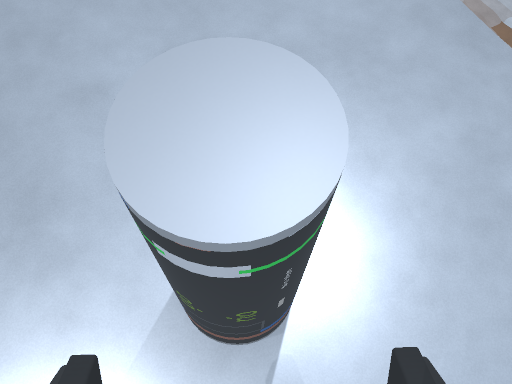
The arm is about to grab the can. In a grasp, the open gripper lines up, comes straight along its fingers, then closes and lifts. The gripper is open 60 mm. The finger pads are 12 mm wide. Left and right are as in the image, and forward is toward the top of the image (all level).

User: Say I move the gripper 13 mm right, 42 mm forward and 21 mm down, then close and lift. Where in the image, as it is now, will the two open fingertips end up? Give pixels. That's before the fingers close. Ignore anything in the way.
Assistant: [187, 229] and [393, 226]

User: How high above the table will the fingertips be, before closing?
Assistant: 93 mm

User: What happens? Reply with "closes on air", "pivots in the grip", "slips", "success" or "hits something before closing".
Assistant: hits something before closing
